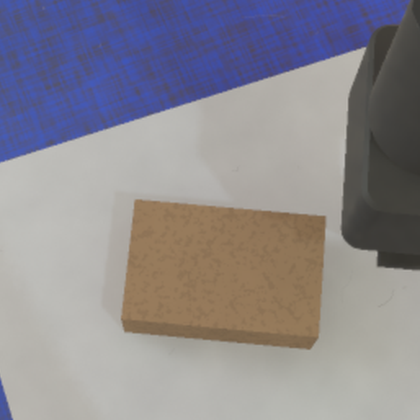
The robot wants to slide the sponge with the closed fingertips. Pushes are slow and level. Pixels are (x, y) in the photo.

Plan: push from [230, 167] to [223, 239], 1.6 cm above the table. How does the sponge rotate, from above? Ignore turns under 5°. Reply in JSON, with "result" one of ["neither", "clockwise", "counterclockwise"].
{"result": "neither"}
